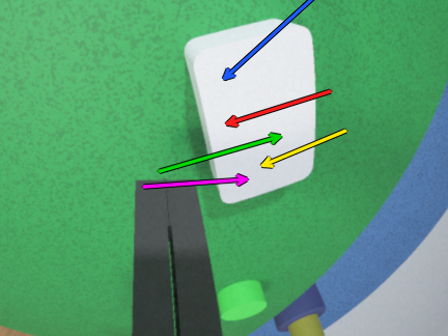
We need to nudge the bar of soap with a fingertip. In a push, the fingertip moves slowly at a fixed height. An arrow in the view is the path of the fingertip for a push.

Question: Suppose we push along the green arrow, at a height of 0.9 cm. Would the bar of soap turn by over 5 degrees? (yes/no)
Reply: yes
